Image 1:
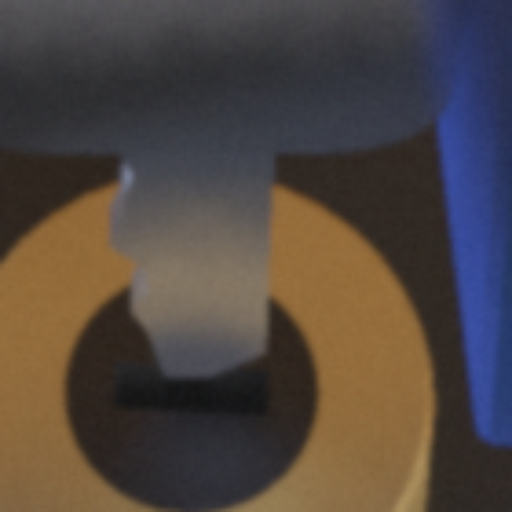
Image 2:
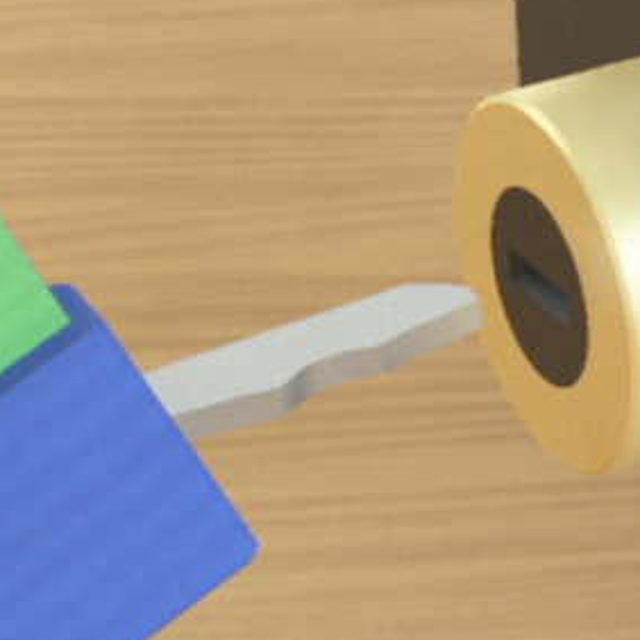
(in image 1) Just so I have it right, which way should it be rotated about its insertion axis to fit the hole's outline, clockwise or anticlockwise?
Clockwise

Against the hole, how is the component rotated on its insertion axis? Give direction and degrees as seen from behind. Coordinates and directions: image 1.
Anticlockwise 4°

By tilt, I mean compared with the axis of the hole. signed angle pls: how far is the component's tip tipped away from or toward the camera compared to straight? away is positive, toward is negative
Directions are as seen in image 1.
-4°

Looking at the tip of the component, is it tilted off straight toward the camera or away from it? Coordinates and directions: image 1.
Toward

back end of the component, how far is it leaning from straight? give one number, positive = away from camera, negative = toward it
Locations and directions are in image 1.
+4°

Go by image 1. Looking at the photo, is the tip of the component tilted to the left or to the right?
To the left.
